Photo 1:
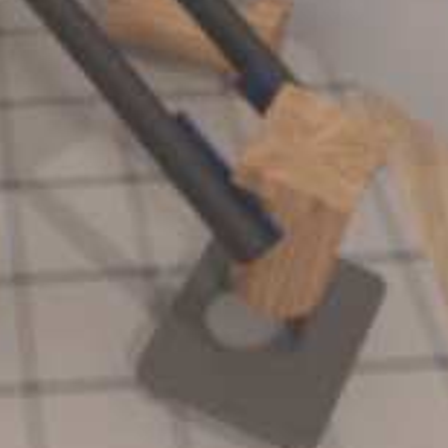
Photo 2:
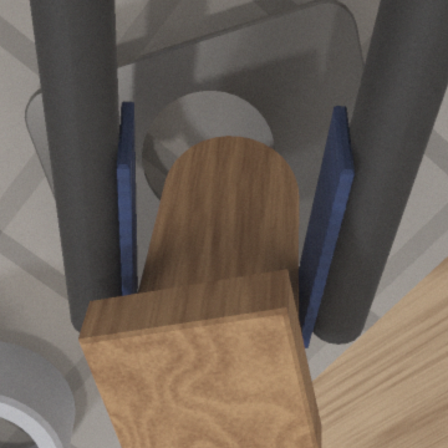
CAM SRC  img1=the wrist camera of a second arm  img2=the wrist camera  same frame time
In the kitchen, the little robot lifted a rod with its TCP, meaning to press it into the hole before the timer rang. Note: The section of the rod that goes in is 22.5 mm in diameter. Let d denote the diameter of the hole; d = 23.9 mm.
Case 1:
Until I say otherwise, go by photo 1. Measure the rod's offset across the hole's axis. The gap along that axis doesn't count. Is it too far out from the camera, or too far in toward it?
Too far out from the camera, 2.0 mm.

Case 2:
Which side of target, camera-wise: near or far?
Far.

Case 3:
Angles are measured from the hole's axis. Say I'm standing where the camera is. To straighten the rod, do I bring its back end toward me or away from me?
Away

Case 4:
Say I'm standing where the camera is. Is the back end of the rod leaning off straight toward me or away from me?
Toward

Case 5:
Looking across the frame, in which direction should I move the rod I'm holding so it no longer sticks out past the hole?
To the left.

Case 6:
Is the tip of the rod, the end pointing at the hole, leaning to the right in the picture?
No

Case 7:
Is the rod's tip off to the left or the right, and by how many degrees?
The left, 3°

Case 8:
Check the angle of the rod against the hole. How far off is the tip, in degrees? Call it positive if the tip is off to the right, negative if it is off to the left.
-3°
